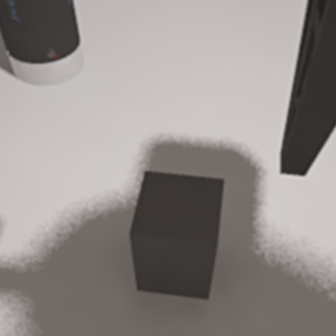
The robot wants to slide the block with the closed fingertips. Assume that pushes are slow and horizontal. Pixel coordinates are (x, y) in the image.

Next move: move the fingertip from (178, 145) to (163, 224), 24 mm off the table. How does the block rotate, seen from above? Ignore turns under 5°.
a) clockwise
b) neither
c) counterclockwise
c
